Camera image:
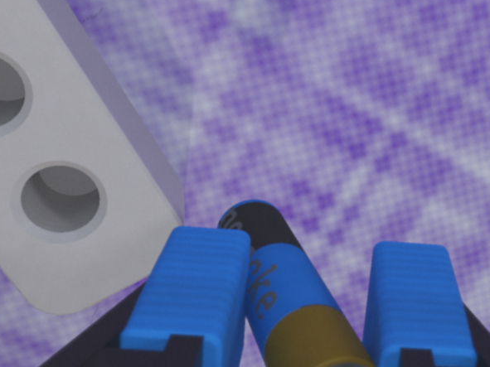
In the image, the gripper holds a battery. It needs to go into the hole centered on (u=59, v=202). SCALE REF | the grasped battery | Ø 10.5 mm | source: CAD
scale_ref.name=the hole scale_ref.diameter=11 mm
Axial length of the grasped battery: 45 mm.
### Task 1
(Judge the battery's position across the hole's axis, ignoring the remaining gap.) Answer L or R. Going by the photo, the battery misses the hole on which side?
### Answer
R

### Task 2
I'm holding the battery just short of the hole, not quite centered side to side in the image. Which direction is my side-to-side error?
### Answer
Rightward.

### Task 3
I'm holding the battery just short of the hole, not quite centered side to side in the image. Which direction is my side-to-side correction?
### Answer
Leftward.

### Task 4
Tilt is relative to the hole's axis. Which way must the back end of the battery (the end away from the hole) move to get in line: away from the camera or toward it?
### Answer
Away from the camera

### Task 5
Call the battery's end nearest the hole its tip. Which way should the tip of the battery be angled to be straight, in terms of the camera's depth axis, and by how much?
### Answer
Toward the camera, 2°

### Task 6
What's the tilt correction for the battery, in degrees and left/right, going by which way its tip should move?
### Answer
7° right

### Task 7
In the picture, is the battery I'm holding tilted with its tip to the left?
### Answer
Yes

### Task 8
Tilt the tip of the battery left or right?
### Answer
Right
